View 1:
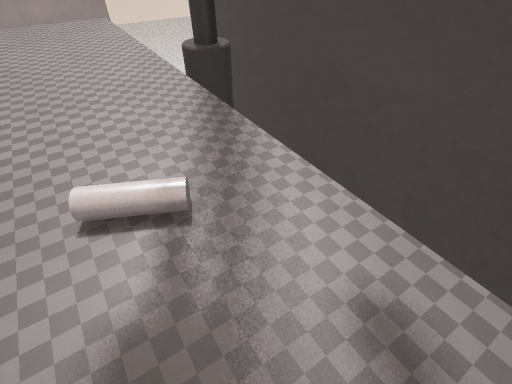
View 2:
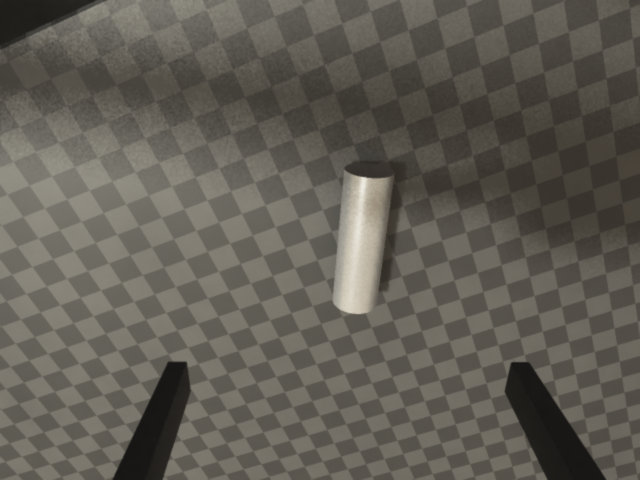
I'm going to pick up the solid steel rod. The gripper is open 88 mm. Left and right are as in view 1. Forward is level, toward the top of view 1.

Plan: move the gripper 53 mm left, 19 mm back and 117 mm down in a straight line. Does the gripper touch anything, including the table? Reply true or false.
false
